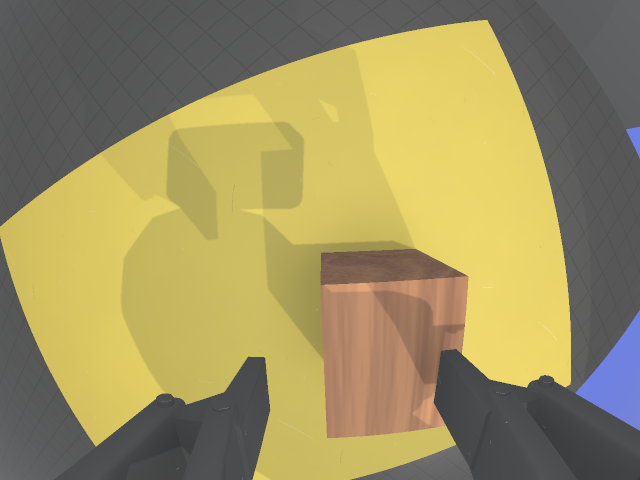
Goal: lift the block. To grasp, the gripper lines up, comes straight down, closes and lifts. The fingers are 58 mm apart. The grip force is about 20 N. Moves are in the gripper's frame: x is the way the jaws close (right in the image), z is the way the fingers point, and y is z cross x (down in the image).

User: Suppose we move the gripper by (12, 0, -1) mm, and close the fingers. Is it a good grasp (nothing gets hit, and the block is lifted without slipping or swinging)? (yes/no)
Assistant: no

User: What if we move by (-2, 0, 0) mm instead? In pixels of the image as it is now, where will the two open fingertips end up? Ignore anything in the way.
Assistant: (261, 384) and (431, 378)

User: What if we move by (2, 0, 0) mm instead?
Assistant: (274, 385) and (443, 377)

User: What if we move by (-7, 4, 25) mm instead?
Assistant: (260, 362) and (400, 359)

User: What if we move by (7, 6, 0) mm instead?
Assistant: (289, 400) and (453, 390)

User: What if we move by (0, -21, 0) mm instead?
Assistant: (262, 329) and (443, 323)

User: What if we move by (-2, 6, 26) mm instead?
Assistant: (273, 363) and (411, 358)
